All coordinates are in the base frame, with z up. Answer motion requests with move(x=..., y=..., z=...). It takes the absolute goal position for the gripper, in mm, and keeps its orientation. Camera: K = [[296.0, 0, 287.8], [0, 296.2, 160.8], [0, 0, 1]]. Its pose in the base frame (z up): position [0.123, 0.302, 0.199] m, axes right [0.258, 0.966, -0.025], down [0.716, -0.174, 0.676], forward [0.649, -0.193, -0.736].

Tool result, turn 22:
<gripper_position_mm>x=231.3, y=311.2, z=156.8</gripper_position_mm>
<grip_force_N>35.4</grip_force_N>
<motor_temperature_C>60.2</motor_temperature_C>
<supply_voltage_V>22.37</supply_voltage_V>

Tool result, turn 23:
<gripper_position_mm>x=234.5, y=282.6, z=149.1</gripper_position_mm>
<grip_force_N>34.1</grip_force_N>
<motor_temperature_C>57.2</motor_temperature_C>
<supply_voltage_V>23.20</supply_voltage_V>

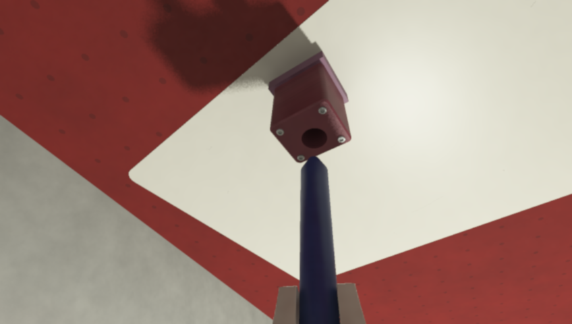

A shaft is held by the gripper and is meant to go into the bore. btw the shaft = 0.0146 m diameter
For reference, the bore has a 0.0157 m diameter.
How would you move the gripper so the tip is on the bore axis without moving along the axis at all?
move(x=235.4, y=283.6, z=149.1)

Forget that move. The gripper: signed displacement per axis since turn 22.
x=3.2, y=-28.6, z=-7.7

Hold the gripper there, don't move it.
move(x=234.5, y=282.6, z=149.1)
